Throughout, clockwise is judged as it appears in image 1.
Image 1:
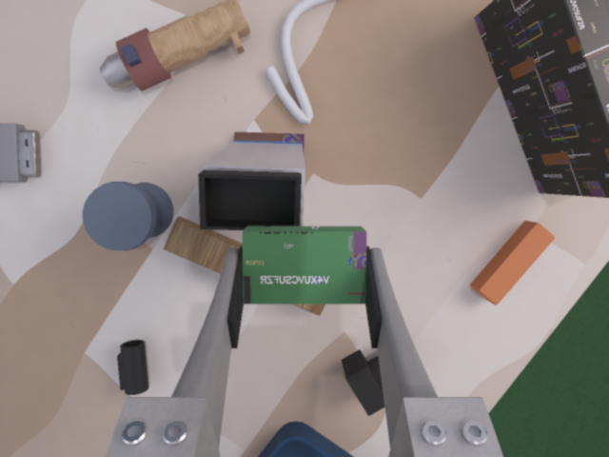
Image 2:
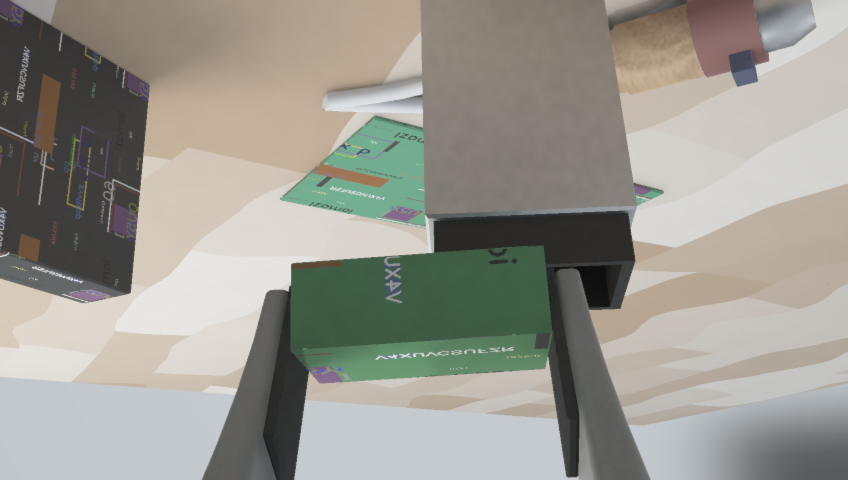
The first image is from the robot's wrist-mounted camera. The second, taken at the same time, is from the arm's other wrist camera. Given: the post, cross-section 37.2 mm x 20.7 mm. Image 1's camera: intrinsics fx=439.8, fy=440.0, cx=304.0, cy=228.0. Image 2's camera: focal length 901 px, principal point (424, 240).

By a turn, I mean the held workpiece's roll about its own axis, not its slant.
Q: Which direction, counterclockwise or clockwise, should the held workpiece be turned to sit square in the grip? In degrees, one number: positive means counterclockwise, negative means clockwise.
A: 0
